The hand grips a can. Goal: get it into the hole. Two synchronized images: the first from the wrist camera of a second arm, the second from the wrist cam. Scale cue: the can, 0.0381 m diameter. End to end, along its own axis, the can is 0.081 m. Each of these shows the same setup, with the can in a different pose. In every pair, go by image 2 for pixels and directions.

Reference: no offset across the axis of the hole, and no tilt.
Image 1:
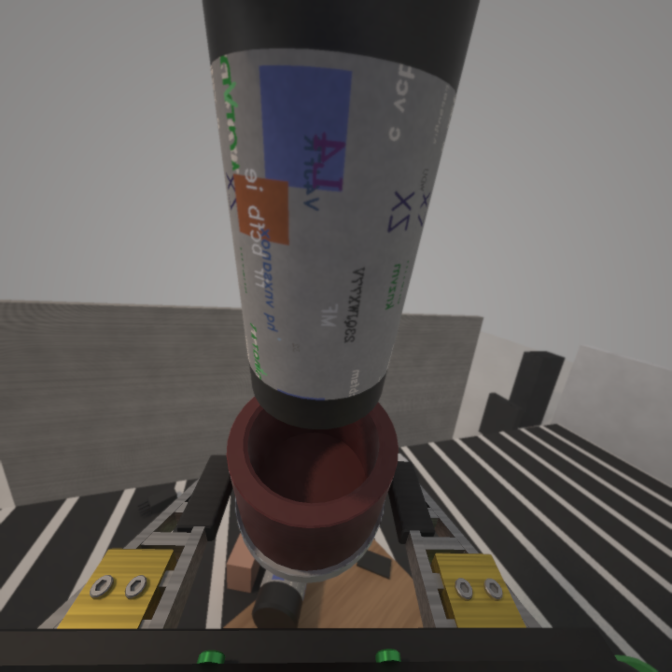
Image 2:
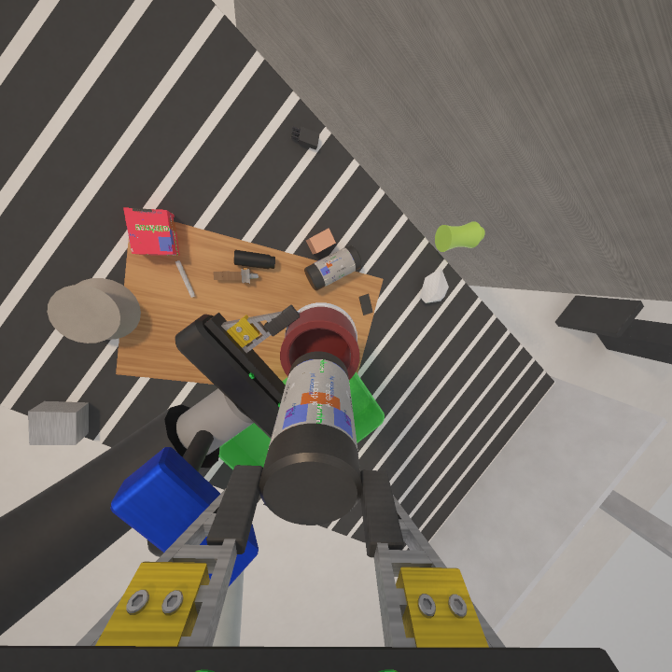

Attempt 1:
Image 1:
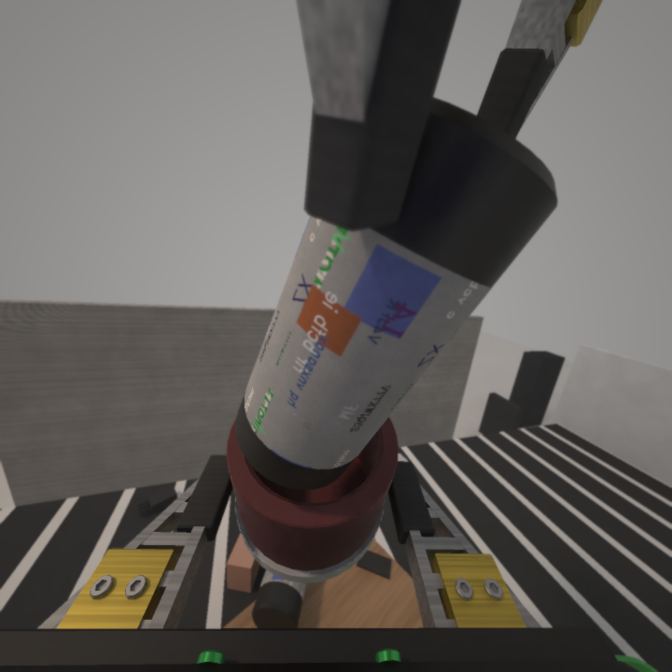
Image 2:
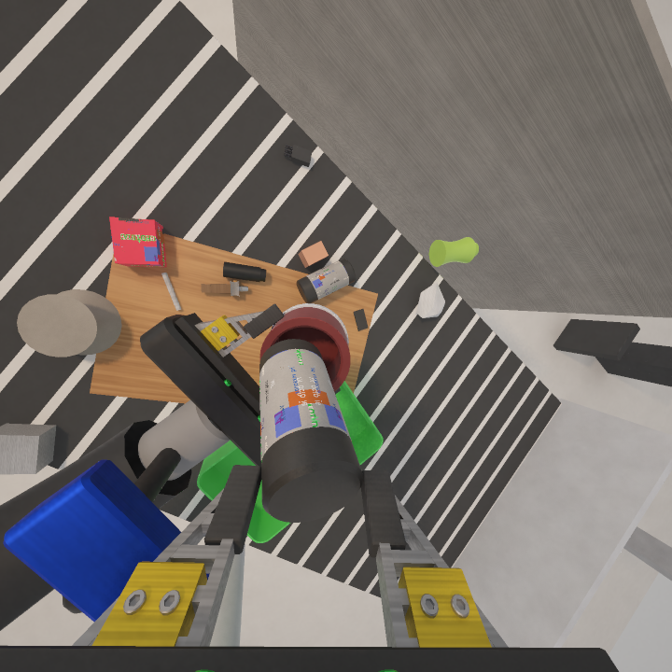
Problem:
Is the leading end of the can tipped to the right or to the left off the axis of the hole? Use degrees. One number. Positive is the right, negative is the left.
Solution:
-16
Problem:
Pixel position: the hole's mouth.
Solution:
(305, 361)

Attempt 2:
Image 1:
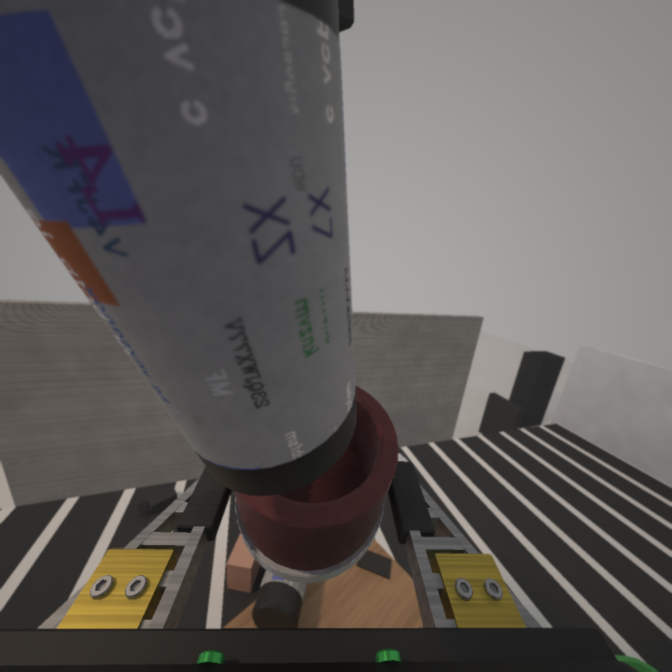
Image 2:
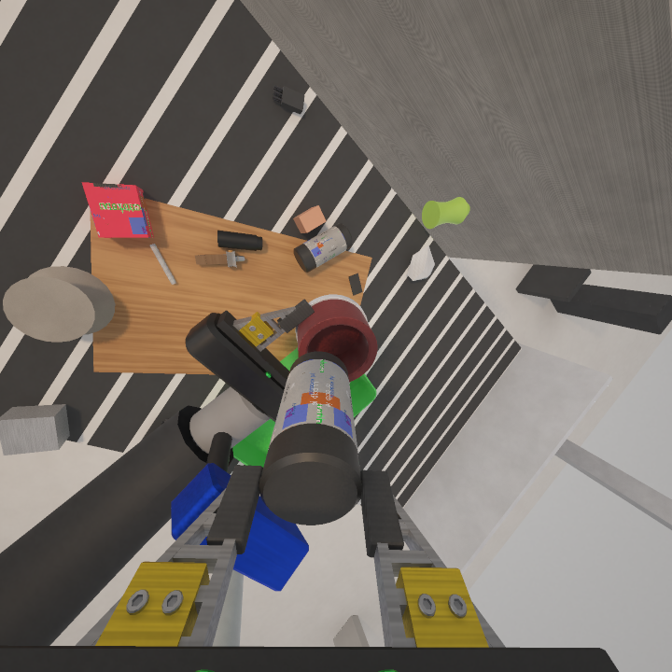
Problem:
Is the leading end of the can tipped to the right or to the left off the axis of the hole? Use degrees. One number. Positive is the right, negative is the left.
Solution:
6
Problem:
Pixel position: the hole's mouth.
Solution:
(338, 353)

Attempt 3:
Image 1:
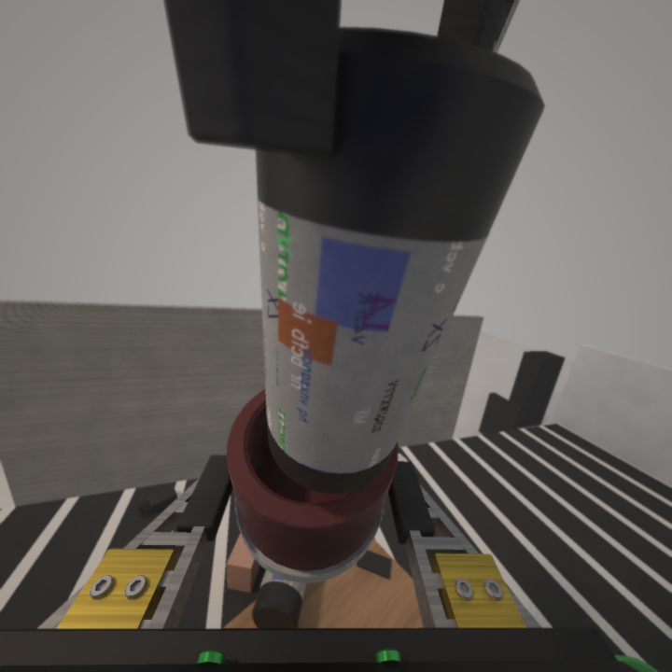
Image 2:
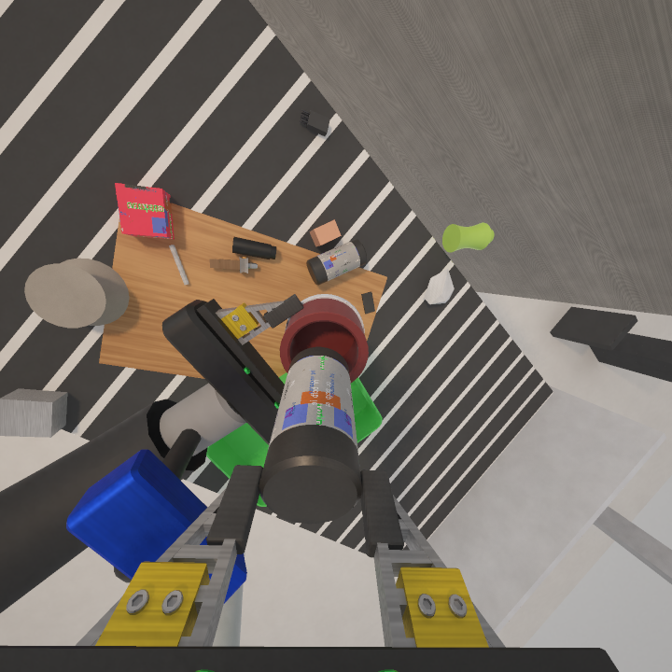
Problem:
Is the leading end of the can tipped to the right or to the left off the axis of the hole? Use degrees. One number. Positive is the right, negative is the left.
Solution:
0
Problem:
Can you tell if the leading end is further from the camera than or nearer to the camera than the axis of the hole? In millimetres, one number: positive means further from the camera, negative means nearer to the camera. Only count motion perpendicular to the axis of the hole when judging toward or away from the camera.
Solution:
7.7
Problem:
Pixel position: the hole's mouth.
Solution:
(324, 354)

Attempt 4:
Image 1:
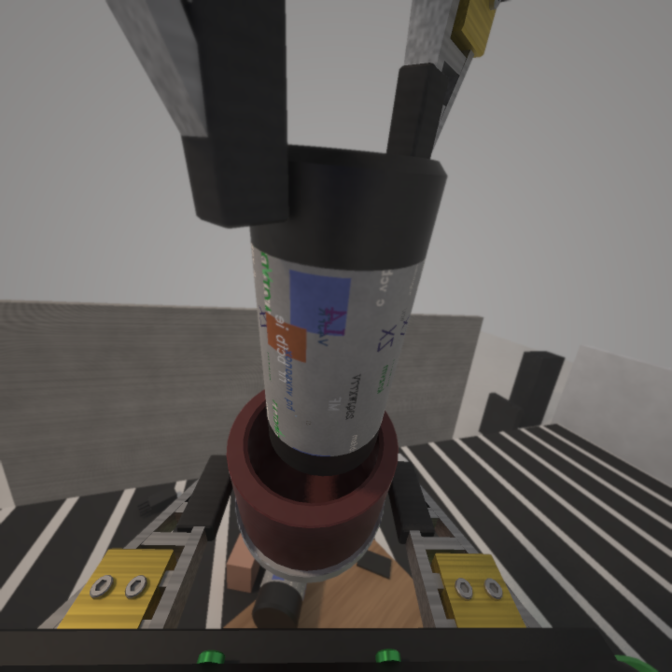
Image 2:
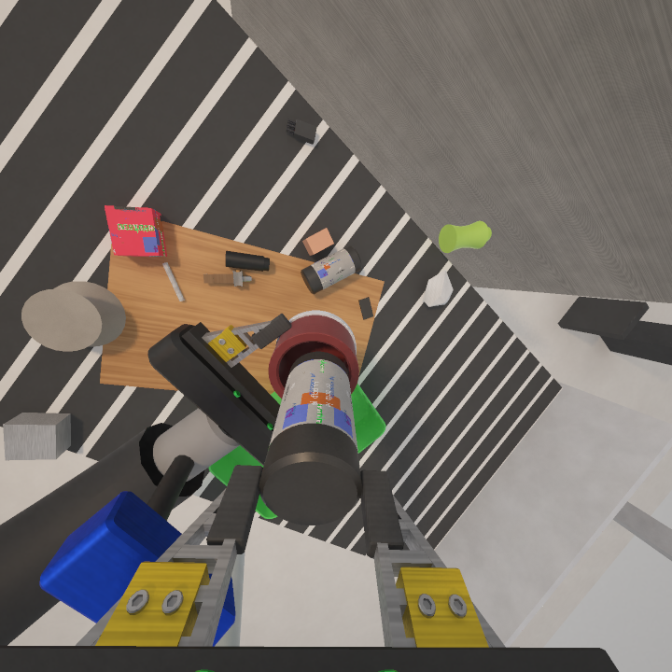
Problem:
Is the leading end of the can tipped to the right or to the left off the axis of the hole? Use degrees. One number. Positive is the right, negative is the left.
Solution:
0
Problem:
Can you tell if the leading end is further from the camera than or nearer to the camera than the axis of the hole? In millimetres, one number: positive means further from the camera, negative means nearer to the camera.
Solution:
0.9
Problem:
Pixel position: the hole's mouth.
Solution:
(313, 374)

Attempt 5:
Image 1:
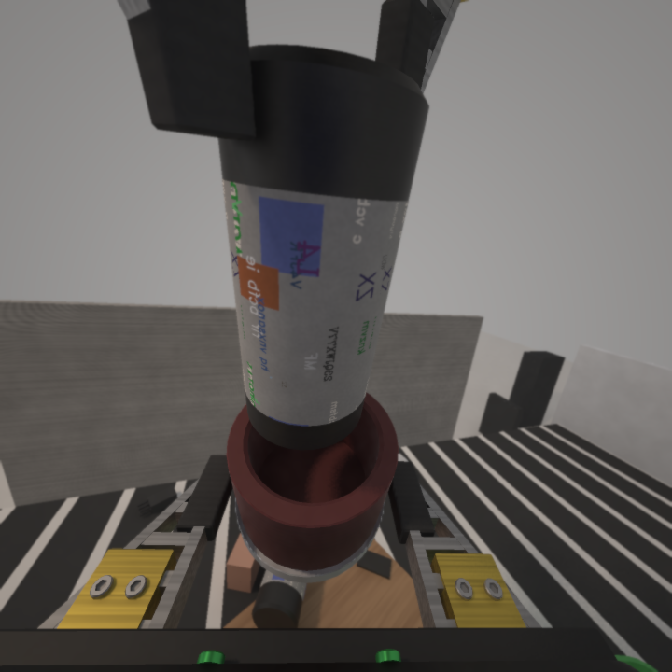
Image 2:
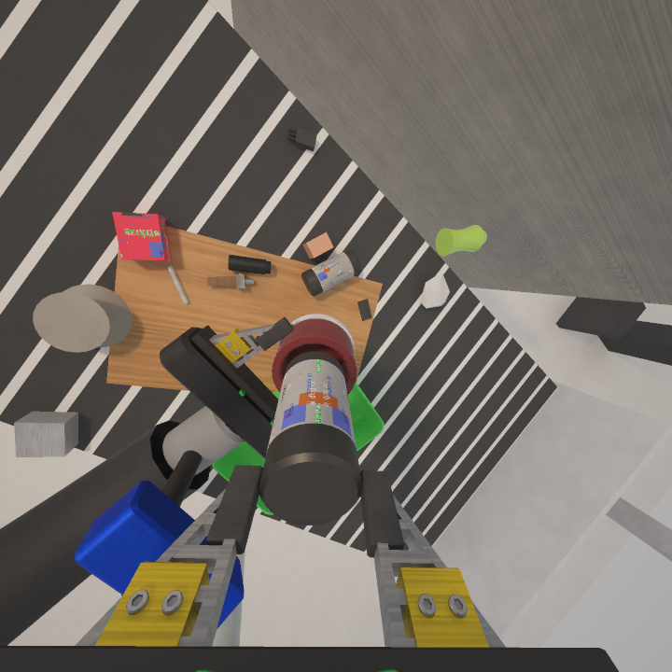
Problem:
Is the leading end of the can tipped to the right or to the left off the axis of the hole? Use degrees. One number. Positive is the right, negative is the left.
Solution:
-2
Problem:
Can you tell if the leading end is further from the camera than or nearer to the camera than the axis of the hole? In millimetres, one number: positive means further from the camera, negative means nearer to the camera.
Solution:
-5.1
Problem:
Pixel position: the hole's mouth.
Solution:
(314, 374)
